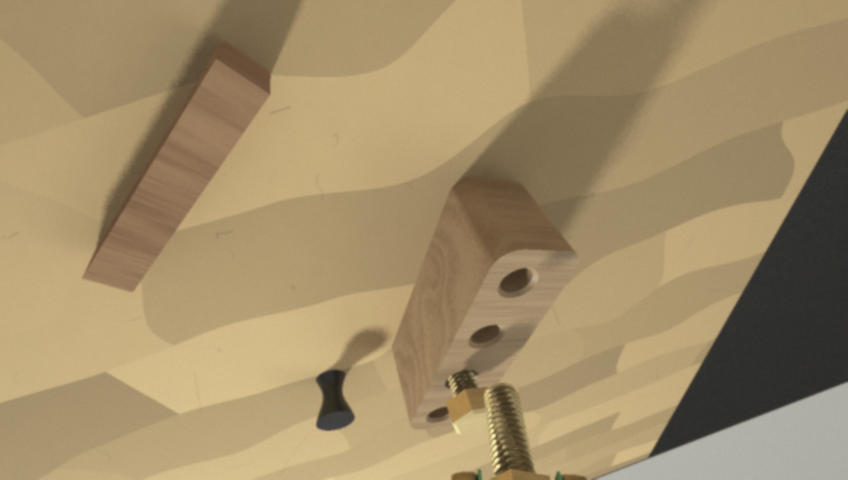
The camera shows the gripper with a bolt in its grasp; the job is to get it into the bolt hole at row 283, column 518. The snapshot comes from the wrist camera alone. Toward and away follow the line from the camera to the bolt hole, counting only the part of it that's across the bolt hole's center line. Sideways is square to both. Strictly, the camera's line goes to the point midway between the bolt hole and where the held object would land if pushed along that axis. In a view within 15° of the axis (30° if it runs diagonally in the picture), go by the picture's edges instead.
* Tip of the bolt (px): [501, 393]
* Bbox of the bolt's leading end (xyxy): [484, 382, 518, 404]
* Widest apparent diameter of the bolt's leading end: 34 px
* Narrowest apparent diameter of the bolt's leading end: 22 px
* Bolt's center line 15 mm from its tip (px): [507, 434]
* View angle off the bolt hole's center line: 56°
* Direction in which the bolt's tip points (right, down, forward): [0.02, -0.52, 0.85]
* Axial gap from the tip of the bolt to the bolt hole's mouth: 25.6 mm
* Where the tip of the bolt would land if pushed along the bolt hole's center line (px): [474, 332]
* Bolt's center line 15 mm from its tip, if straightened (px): [519, 437]
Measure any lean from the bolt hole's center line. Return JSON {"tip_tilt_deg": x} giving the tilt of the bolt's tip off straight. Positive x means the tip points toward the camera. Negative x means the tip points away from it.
{"tip_tilt_deg": -17}
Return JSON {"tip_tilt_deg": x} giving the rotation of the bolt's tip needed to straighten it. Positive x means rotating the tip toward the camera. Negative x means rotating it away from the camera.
{"tip_tilt_deg": 17}
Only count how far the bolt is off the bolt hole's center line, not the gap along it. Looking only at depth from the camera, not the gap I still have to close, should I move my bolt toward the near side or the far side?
Toward the near side.
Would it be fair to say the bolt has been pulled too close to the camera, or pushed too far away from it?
pushed
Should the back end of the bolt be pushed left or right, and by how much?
Right, 10°
